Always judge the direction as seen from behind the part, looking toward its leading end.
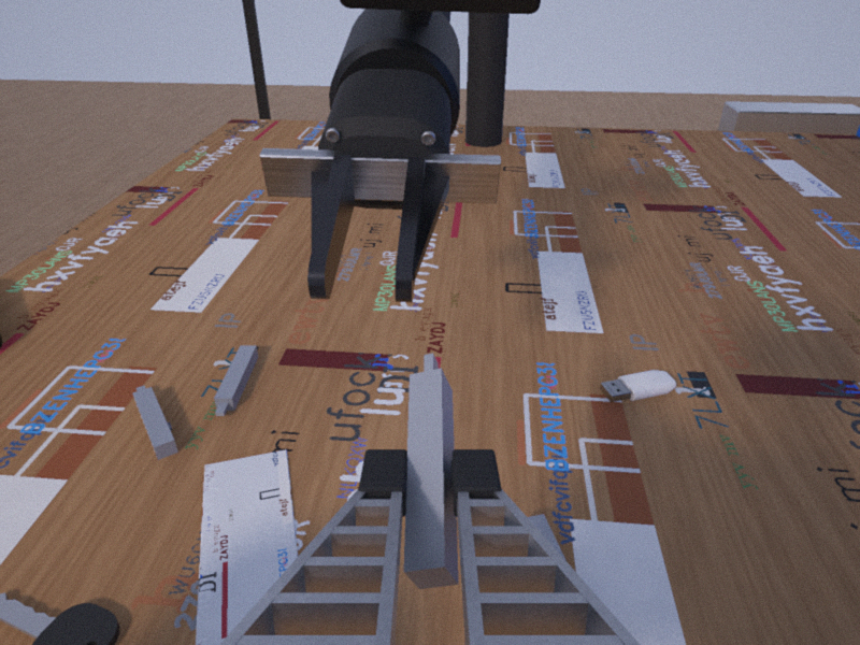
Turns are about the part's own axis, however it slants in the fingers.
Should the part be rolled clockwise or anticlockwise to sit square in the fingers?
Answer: clockwise
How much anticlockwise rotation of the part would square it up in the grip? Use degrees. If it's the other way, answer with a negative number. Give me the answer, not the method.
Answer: -18
